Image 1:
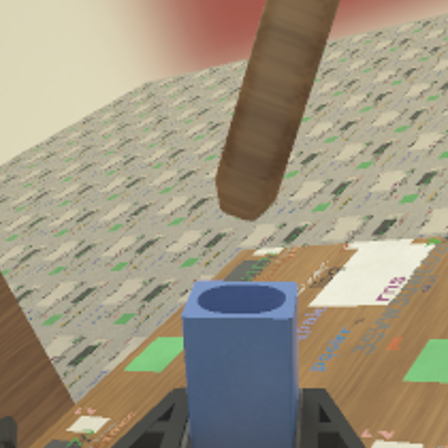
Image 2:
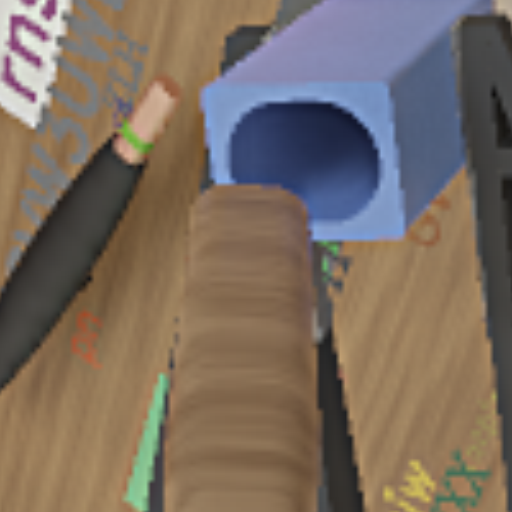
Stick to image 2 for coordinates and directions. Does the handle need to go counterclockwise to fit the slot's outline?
Yes
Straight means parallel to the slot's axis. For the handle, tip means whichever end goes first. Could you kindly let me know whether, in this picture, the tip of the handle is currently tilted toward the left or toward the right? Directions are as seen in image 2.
The tip is tilted toward the left.
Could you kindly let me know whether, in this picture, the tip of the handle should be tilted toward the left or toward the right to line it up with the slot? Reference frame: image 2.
The tip should be tilted toward the right.
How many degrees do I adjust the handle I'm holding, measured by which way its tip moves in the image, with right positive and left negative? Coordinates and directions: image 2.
18.1°
